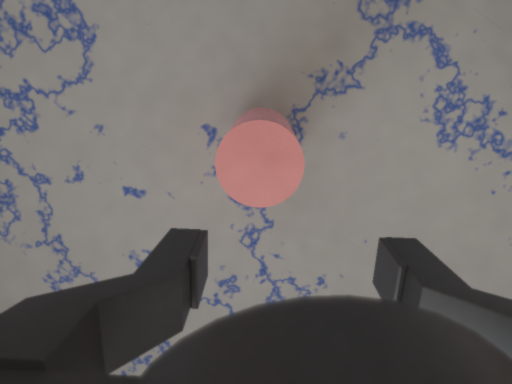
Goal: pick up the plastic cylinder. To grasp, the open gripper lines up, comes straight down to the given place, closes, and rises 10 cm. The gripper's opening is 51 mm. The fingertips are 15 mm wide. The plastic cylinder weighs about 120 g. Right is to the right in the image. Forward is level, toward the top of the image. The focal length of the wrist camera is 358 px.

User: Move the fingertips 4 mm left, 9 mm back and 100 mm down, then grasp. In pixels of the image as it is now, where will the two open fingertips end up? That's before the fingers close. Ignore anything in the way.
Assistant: (228, 187) and (316, 191)

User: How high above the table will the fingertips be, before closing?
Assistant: 64 mm

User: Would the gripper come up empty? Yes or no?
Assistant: Yes

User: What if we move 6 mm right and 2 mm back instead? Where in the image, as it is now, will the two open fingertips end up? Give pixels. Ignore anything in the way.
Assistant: (228, 258) and (394, 265)

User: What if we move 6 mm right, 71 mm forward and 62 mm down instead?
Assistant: (240, 27) and (363, 31)
